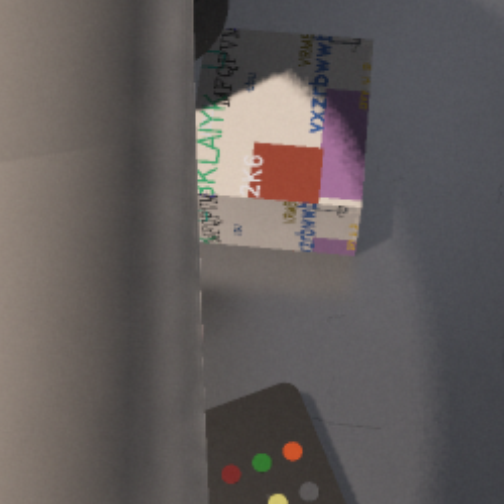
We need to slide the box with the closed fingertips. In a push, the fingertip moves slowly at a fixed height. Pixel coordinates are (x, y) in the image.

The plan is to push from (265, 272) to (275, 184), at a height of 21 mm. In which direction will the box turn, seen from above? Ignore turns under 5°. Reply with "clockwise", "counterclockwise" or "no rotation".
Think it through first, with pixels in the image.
In the image, it goes mostly up.
The center of mass is at (280, 140).
The push's line passes through the center of mass.
Pushing up, through the center of mass, slides it with almost no turn.
Answer: no rotation
